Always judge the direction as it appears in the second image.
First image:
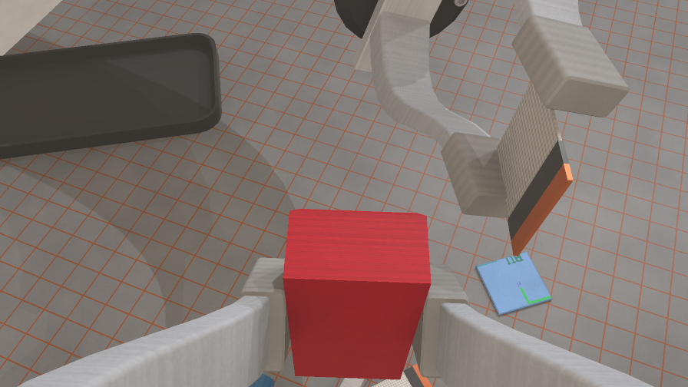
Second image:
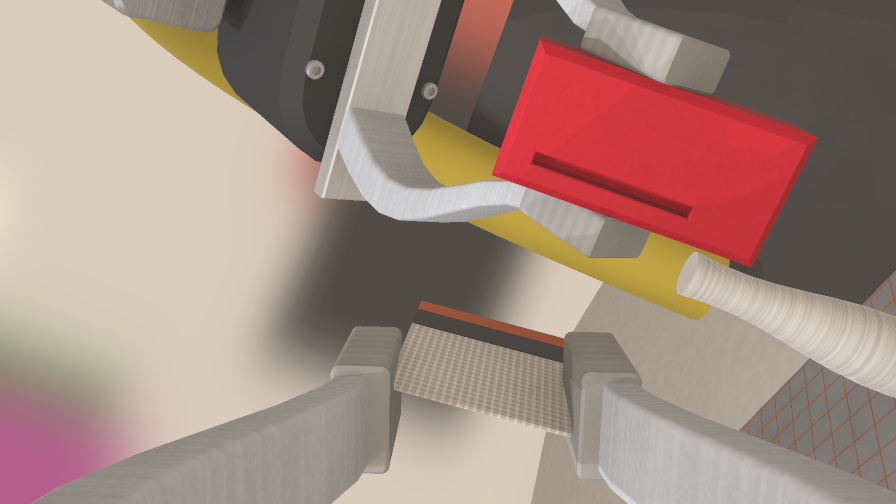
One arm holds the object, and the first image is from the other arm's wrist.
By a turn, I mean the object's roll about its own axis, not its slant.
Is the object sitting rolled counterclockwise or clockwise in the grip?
clockwise
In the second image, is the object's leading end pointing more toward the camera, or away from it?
away
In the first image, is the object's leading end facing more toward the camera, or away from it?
toward
